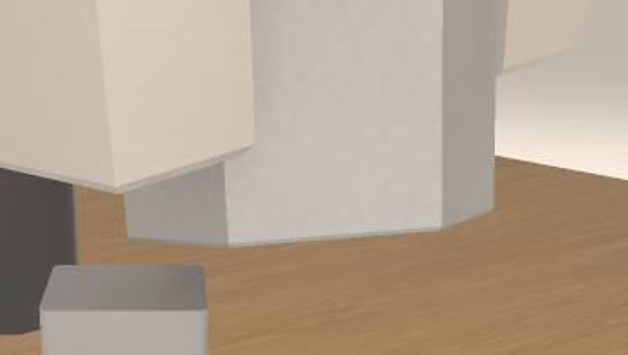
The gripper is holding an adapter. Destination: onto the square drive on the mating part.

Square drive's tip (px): (126, 286)
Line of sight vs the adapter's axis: 86°
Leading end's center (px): (310, 226)
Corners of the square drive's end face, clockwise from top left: (54, 264), (203, 264), (207, 311), (37, 311)
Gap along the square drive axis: 4.6 mm
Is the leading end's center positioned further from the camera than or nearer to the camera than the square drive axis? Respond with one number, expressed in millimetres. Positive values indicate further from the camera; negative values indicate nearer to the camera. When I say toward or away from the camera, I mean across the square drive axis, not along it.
1.5
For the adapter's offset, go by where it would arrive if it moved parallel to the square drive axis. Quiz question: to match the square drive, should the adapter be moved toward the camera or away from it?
Toward it
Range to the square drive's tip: 8.7 cm
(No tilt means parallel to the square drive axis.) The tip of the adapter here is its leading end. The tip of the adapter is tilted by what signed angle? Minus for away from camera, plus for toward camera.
+9°
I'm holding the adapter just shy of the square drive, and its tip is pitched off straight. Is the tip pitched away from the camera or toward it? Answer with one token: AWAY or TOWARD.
TOWARD
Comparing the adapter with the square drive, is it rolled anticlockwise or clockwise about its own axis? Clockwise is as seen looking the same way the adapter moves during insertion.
Clockwise
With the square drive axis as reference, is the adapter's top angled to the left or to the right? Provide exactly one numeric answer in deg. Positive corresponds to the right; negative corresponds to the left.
-5
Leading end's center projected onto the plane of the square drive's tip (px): (306, 283)
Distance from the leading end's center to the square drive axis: 14.6 mm
